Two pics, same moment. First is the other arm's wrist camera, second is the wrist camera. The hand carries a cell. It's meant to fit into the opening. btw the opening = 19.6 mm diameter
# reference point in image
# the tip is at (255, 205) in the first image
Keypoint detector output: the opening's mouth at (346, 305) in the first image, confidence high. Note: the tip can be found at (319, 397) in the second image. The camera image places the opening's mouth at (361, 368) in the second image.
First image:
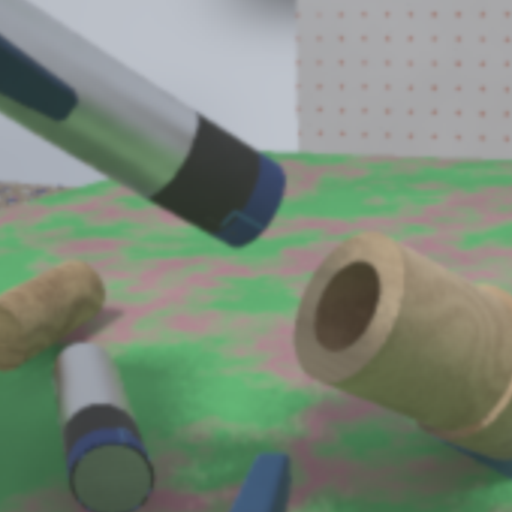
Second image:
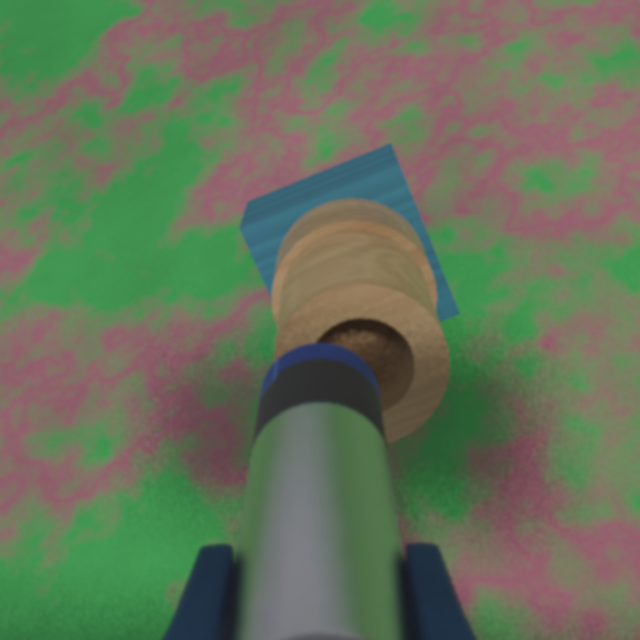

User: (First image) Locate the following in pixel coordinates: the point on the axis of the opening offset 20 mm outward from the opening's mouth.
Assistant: (268, 267)

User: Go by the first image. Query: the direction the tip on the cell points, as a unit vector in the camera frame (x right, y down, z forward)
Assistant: [0.65, 0.49, 0.58]

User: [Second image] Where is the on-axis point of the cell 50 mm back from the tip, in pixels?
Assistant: (319, 610)

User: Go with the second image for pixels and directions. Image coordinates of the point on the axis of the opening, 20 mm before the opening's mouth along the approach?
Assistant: (367, 420)

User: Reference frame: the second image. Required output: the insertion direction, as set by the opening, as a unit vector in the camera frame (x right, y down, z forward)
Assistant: [-0.03, -0.26, 0.97]

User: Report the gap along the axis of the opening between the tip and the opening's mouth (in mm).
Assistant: 25.9 mm

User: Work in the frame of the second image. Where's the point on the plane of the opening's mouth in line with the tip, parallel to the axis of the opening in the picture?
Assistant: (319, 332)

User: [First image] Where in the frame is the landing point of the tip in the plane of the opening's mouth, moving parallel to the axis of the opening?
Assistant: (354, 258)

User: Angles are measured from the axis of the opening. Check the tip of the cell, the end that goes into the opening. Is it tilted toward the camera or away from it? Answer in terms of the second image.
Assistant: Away from it

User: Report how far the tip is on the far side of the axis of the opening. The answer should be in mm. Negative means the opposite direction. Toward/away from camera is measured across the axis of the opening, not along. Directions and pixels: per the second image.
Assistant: -7.5

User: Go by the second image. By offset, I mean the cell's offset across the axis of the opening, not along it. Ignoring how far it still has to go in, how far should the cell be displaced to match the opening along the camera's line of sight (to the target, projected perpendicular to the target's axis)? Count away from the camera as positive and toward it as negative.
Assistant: +7.5 mm

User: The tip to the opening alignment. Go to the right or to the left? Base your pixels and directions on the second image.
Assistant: right
